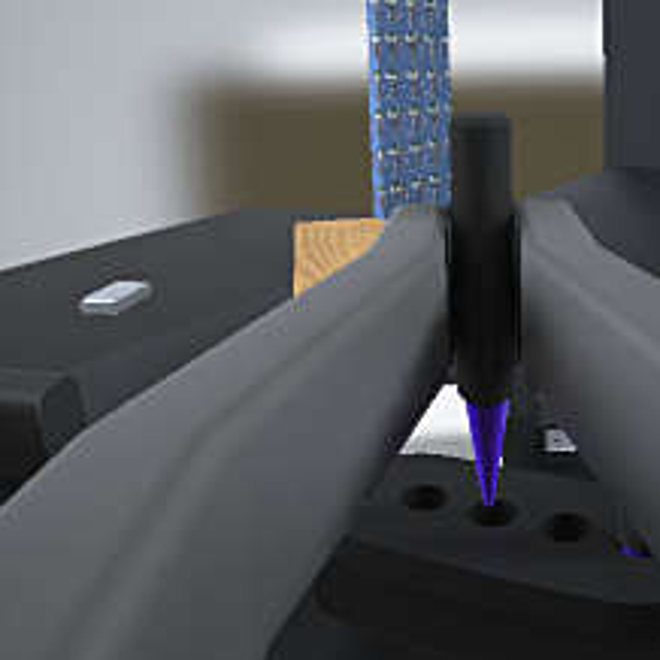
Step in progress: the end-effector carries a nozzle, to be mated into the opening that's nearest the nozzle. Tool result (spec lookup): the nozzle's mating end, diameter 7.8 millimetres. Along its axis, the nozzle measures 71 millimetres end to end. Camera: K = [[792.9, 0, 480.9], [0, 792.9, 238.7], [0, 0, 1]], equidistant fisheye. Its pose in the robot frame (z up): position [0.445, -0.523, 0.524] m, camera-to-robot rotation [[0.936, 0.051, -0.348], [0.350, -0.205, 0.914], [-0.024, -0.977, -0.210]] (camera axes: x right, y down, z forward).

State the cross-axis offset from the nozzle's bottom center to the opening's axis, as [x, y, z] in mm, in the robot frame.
[0.6, 0.5, 0.0]
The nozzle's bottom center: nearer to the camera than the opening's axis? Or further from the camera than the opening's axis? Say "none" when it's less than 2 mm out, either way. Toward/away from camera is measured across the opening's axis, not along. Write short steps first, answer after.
Bottom at [488, 504], opening at [492, 512]
Gap along the axis ≈ 2.1 mm
Pushed straight in, it lands at [489, 513]
Its miss has a component of 0.9 px nearer to the camera
Scale that way ≈ 2.81 px/mm
Offset = 0.9 / 2.81 = 0.3 mm
So: none
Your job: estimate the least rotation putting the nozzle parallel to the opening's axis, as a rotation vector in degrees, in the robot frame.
[-5, -2, 0]
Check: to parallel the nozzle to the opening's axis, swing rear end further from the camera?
Yes
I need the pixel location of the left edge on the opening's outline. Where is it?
[466, 513]
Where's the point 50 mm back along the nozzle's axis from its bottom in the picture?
[482, 244]
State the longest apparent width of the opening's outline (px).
53 px
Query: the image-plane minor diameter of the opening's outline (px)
27 px
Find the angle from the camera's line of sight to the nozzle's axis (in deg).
54°
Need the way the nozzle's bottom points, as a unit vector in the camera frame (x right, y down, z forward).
[0.02, 0.96, 0.29]
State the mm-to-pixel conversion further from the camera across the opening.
2.8
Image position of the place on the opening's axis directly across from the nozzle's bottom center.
[492, 503]
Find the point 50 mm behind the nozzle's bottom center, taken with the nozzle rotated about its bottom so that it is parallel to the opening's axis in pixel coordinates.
[482, 237]
